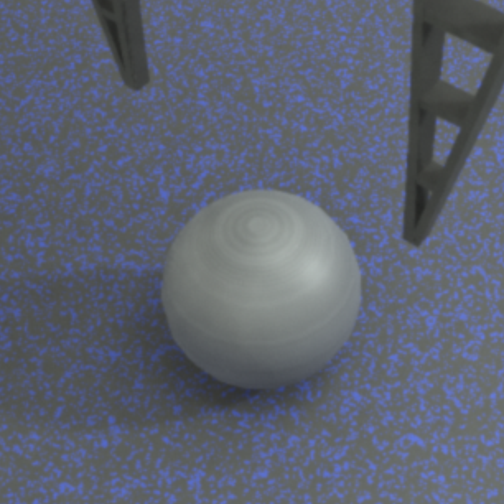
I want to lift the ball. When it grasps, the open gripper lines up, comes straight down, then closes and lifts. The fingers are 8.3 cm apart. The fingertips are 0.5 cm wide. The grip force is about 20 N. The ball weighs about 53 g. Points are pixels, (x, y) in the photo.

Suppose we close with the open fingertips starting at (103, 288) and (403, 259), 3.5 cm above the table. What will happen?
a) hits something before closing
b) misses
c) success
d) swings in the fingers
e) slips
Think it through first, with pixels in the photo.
Way in: clear.
The fingers overlap it by 2.1 cm from their tips.
Width at the pads: 5.3 cm
Once gripped, the pads press on it about 10° from head-on.
Weight: about 53 g
Center of mass: (261, 288), 0.0 cm horizontally from the middle of where it's gripped
The pads can hold that.
Answer: c
